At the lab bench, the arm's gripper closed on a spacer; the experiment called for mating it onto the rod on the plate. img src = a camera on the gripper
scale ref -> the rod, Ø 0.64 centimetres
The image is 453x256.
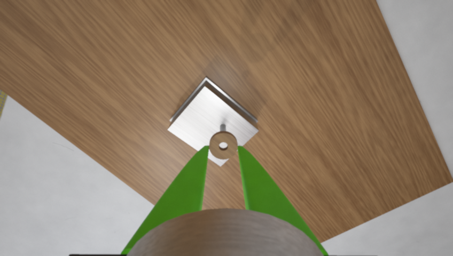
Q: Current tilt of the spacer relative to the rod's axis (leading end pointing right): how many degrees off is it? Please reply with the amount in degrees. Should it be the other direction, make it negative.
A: 0
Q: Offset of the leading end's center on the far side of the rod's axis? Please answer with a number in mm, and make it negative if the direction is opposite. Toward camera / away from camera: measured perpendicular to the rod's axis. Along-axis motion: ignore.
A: -7.5
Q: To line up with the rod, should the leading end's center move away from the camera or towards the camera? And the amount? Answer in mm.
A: 7.5 mm away
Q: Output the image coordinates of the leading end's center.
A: (223, 143)
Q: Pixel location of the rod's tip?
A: (223, 141)
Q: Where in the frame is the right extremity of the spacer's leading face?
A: (237, 143)
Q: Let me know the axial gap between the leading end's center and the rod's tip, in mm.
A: 15.7
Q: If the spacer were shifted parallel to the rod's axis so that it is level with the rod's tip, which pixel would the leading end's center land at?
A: (223, 134)
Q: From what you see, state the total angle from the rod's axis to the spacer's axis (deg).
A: 9
